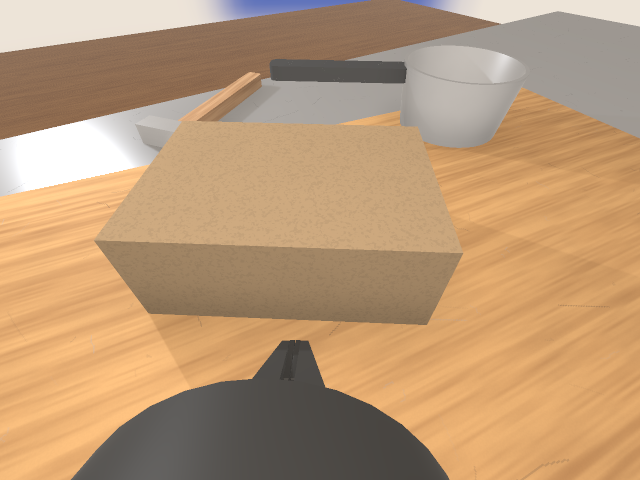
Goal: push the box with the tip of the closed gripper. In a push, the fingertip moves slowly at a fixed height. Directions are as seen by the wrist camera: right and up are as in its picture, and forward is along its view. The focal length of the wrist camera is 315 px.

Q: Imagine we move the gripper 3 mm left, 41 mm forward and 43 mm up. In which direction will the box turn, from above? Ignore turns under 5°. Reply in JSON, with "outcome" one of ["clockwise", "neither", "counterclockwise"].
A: {"outcome": "neither"}
